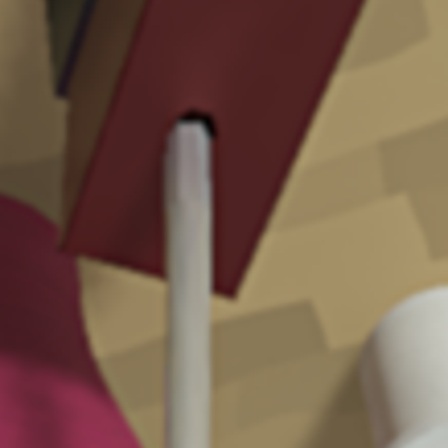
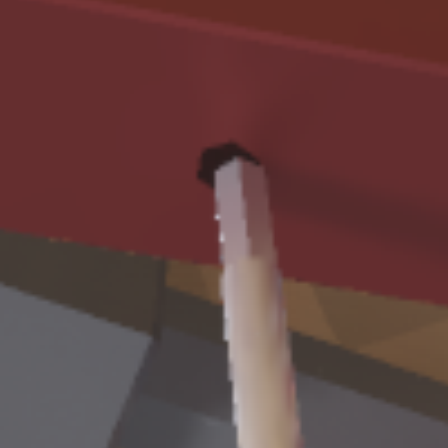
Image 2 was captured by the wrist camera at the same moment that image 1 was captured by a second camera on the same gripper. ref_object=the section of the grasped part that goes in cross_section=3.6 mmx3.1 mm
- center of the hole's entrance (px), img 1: [195, 128]
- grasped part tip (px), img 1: [188, 137]
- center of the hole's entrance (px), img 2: [228, 169]
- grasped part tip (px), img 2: [239, 180]
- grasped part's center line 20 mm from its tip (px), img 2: [264, 390]
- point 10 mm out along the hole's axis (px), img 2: [220, 272]
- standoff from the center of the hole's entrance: 0 mm
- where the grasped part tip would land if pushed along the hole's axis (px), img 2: [239, 177]
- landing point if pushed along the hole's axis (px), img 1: [187, 135]
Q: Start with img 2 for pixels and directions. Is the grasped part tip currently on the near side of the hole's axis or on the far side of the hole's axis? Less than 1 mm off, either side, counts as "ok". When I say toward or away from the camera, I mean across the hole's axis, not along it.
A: ok
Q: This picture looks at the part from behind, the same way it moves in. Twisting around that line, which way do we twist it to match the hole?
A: Clockwise.
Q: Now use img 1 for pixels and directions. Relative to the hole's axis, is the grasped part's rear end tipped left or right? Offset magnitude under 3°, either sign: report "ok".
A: ok
